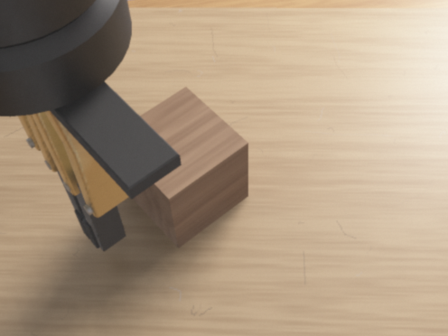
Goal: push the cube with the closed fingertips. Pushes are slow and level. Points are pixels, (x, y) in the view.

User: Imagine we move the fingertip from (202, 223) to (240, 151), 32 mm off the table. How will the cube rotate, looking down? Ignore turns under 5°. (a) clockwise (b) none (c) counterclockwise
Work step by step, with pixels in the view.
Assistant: In the view, it goes mostly up.
The center of mass is at (182, 167). Projected to the push's height, it's at (180, 159).
The push's line passes right of the center of mass.
Pushing up, right of the center of mass, turns it counterclockwise.
Answer: c
